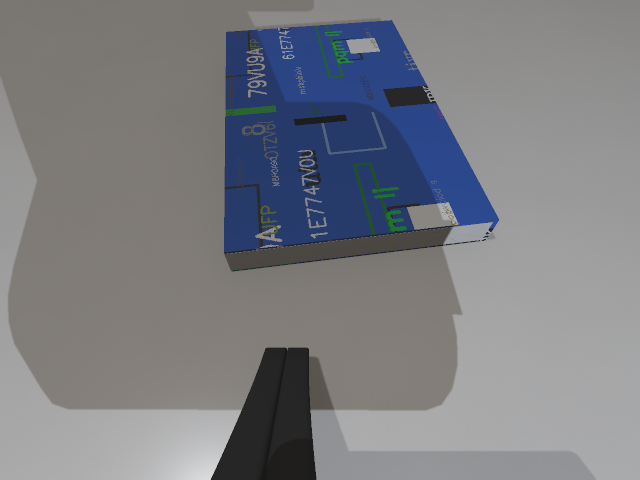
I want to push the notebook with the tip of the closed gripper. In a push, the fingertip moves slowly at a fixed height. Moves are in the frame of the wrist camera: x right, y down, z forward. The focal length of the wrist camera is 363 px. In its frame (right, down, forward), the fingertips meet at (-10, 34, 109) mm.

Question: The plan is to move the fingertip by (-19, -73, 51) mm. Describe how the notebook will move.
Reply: It slides, and turns clockwise by about 20° (seen from above).

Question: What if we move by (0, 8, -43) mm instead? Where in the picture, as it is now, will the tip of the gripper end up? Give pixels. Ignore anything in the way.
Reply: (265, 470)
